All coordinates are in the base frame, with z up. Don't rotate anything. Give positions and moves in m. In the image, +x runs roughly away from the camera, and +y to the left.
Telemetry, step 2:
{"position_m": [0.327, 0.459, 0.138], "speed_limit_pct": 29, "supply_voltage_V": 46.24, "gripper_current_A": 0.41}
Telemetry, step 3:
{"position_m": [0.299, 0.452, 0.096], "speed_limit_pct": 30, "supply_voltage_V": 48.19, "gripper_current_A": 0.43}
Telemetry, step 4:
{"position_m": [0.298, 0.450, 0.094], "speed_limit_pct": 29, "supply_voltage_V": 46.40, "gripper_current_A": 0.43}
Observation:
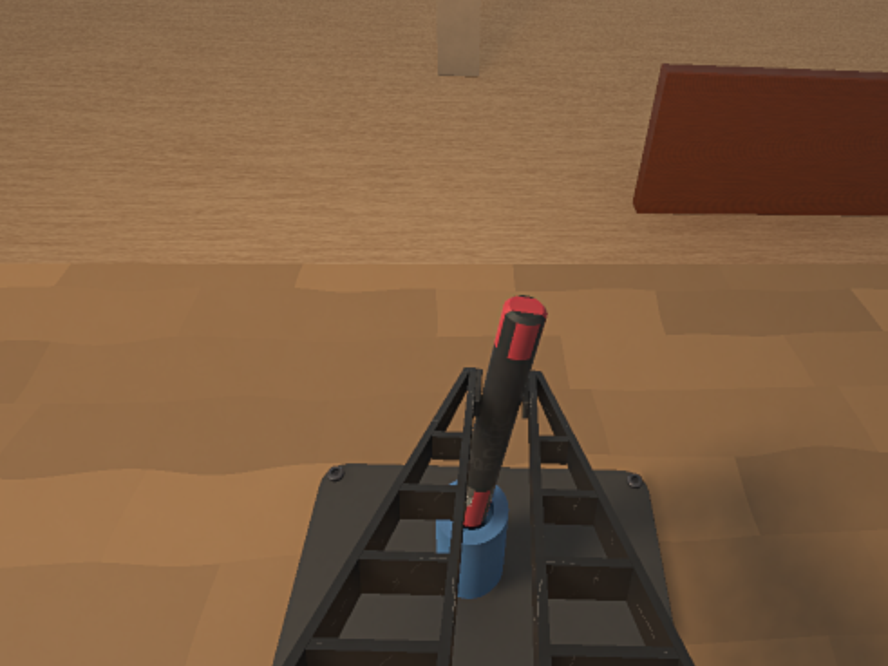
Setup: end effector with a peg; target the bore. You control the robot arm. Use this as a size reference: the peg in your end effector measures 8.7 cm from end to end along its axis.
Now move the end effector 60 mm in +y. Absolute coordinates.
[0.298, 0.510, 0.094]
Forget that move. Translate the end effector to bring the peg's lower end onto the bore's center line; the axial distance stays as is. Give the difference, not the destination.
[0.002, -0.001, 0.000]
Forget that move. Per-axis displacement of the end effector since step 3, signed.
[-0.001, -0.002, -0.002]
